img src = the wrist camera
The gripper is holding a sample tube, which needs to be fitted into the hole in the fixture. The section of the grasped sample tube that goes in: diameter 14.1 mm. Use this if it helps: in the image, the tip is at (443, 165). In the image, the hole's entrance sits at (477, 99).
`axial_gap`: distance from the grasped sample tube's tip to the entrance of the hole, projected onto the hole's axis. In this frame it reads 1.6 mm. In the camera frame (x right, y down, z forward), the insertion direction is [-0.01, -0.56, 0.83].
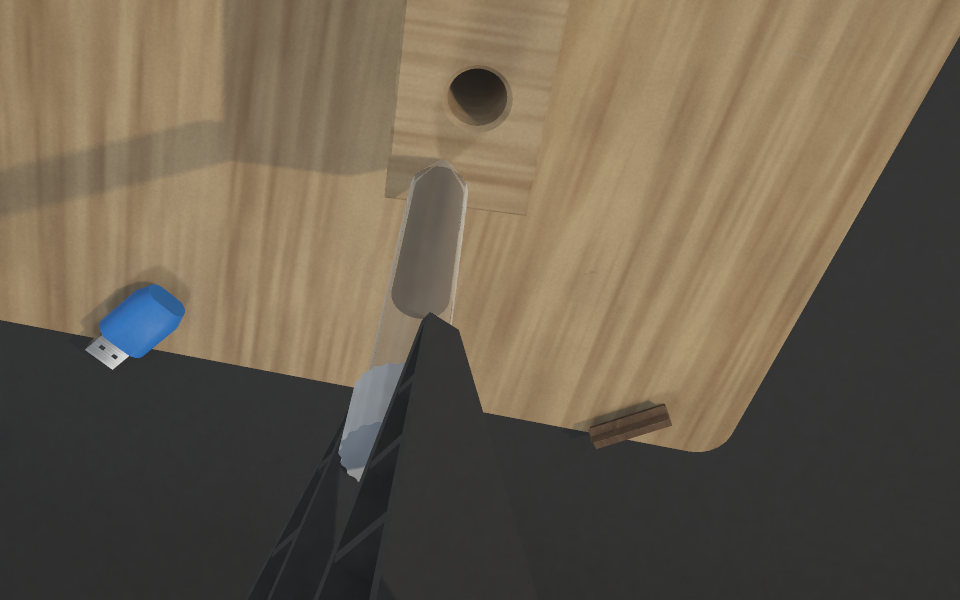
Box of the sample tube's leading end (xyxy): [436, 159, 450, 171]
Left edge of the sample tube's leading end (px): (436, 165)
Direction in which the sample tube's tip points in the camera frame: [0.06, -0.62, 0.78]
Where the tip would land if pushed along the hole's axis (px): (443, 162)
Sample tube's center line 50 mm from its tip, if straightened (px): (436, 271)
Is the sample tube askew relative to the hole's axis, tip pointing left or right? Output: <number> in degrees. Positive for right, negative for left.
+3
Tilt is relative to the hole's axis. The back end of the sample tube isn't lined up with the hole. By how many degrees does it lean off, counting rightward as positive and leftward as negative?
-3°
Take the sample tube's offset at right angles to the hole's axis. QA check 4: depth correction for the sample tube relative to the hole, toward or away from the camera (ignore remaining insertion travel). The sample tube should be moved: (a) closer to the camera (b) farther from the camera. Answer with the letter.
a
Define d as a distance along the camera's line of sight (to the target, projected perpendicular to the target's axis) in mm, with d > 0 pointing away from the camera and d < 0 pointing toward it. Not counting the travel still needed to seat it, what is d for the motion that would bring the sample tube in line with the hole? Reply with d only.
-17.0
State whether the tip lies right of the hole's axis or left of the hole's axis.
Left
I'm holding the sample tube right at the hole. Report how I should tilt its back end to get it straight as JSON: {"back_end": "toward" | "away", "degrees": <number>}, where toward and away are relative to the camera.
{"back_end": "toward", "degrees": 4}
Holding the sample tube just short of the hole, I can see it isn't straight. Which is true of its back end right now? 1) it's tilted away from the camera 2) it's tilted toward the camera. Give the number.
1
